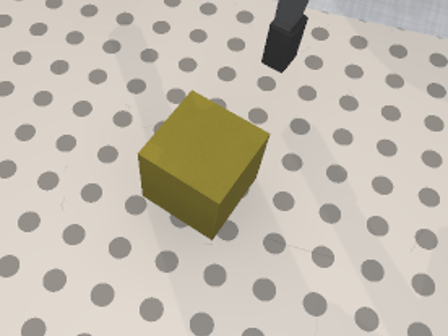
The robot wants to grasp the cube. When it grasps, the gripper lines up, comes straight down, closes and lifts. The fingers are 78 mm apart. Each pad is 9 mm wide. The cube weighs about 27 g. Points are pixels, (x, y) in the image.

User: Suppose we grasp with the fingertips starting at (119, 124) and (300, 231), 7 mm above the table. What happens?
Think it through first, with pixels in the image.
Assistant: Way in: clear.
The fingers overlap it by 24 mm from their tips.
Width at the pads: 30 mm
Once gripped, the pads press on it head-on.
Weight: about 27 g
Center of mass: (202, 166), 2 mm horizontally from the middle of where it's gripped
The pads can hold that.
Answer: It's held firmly, and lifts cleanly.
